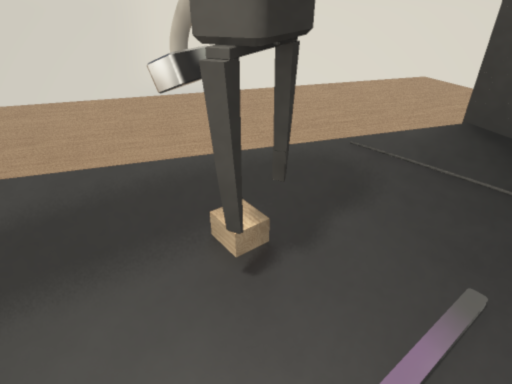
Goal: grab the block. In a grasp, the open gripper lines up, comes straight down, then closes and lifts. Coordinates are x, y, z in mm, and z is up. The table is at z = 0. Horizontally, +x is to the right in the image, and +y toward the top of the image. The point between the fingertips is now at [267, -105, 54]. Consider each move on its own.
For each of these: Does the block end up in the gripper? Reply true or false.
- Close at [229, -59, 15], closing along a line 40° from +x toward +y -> false
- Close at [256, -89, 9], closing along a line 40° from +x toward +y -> true
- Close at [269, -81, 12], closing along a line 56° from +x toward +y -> true
